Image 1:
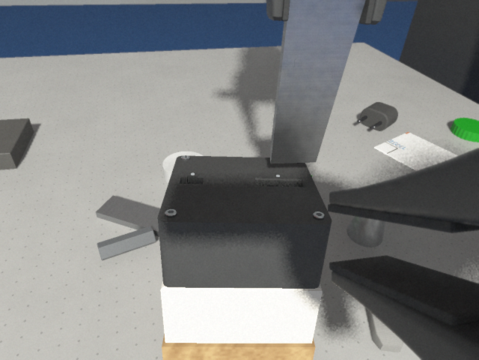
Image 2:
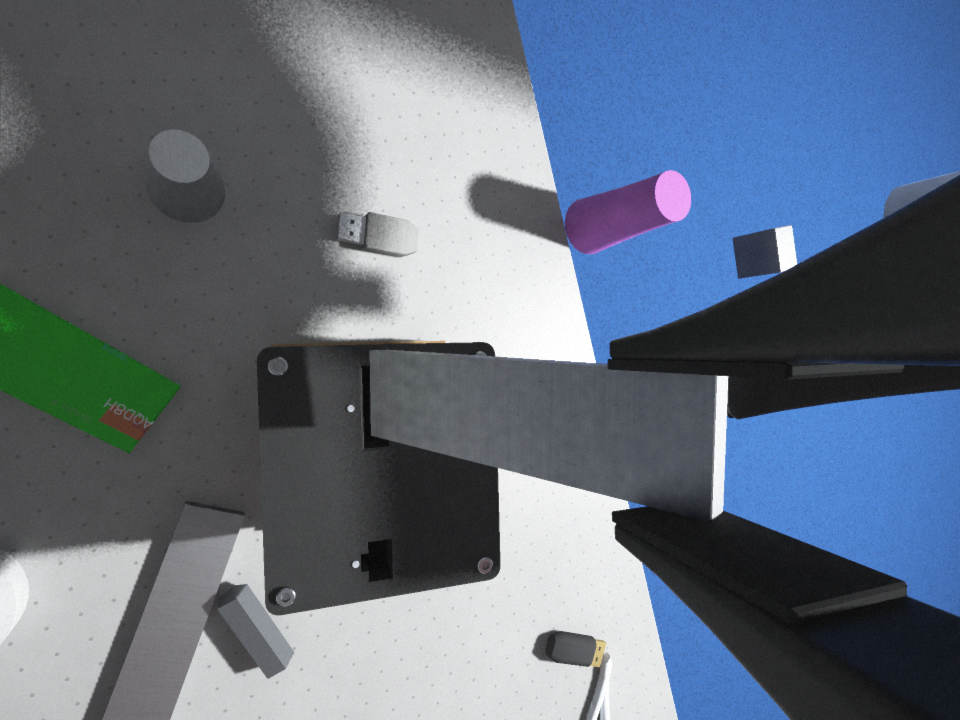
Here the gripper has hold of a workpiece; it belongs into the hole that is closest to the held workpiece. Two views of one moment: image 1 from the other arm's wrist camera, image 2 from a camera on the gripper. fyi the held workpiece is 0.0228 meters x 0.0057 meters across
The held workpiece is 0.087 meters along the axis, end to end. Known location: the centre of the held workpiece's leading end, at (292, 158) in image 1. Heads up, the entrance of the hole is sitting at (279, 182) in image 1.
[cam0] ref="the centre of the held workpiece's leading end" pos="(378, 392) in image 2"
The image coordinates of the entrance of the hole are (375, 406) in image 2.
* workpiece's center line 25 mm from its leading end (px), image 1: (299, 125)
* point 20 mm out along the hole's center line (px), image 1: (283, 146)
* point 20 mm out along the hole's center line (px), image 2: (383, 414)
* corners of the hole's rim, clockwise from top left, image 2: (361, 366), (387, 365), (389, 446), (364, 449)
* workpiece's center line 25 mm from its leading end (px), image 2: (442, 402)
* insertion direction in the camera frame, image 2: [-0.30, -0.01, 0.95]
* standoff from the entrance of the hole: 14 mm
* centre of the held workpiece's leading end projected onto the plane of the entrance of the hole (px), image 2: (373, 388)
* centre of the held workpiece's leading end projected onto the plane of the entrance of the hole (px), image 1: (289, 182)
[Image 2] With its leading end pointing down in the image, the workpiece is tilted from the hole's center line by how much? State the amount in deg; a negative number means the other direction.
-3
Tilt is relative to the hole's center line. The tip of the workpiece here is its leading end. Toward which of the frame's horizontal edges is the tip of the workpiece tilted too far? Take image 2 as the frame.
Toward the top edge
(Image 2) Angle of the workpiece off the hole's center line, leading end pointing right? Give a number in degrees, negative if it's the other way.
-30
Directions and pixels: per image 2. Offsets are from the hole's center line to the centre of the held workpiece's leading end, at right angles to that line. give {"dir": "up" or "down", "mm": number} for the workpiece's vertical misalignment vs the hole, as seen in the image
{"dir": "up", "mm": 5}
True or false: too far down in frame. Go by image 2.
False
